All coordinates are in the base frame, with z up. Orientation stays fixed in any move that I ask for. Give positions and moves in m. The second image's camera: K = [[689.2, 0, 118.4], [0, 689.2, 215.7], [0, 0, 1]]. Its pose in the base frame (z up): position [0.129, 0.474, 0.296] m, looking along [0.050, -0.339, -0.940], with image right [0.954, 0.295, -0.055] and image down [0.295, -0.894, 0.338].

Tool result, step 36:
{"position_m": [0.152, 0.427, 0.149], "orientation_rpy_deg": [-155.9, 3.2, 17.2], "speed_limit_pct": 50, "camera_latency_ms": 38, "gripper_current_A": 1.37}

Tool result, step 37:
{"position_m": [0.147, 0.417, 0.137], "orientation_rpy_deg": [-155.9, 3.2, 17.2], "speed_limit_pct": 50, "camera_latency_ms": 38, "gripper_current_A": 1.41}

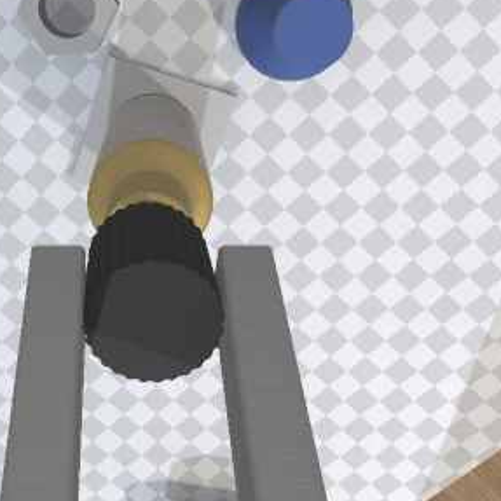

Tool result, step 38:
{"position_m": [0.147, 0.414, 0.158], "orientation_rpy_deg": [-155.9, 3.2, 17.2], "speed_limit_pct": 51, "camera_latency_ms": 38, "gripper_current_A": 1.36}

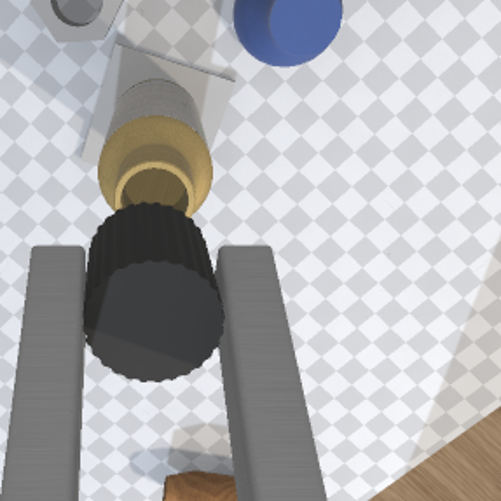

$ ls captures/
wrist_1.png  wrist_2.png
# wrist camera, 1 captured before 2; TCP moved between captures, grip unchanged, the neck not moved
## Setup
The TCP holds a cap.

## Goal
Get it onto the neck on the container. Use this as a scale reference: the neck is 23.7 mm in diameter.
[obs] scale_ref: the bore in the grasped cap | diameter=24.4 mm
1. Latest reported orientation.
[-155.9, 3.2, 17.2]
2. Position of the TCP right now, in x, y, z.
[0.147, 0.414, 0.158]
